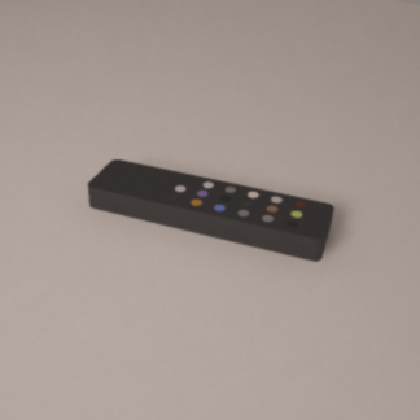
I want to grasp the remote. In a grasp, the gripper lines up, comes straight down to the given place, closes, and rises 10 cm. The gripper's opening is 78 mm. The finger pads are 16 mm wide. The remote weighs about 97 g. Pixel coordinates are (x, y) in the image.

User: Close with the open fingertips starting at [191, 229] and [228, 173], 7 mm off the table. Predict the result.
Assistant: It's held firmly, and lifts cleanly.
